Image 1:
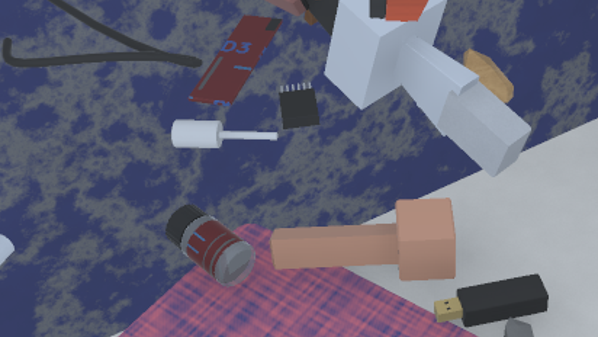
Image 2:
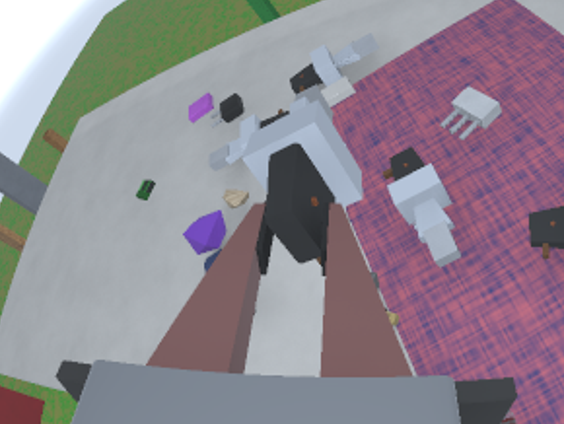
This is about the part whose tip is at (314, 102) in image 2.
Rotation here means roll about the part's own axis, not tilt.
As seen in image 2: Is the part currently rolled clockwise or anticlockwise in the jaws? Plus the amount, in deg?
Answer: Anticlockwise, 28°

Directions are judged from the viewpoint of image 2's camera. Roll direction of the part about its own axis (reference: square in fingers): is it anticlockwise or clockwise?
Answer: Anticlockwise

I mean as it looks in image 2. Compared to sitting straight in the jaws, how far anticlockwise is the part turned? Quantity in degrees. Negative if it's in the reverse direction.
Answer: 28
